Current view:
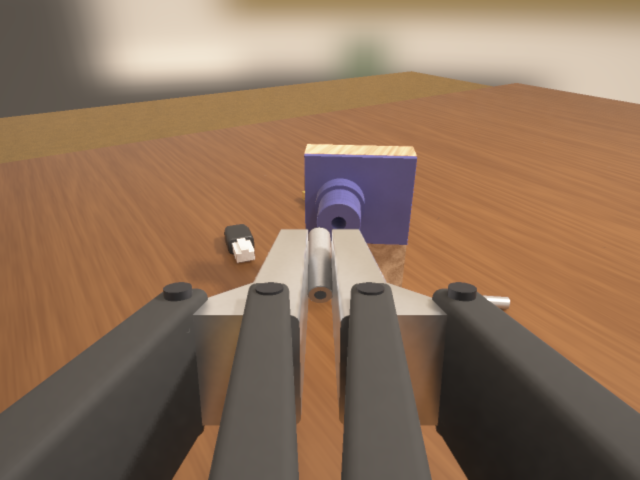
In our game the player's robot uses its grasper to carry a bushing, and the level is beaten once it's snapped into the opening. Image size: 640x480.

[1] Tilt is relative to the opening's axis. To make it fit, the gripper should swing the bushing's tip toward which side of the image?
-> Right

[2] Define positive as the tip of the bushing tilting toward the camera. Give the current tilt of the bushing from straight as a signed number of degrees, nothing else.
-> 10.4

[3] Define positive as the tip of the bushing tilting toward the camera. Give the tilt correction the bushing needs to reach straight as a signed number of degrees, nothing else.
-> -10.4

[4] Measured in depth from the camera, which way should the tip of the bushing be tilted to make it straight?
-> Away from the camera

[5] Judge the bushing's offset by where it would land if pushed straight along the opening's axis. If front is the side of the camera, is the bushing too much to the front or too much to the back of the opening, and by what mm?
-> Too much to the front, 28.7 mm.

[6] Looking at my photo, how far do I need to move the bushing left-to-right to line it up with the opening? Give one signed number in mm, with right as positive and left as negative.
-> +6.6 mm

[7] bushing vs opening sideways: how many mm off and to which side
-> 6.6 mm, left

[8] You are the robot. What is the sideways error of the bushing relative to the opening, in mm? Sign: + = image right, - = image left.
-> -6.6 mm
